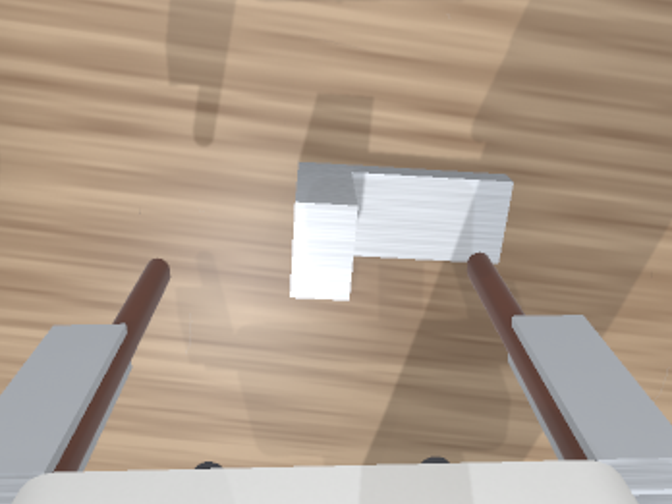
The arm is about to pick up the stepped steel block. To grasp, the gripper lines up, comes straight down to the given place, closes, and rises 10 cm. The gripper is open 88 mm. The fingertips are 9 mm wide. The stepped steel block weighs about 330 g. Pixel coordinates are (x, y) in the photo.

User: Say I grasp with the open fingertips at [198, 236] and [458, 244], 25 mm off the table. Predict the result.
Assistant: It's held firmly, and lifts cleanly.
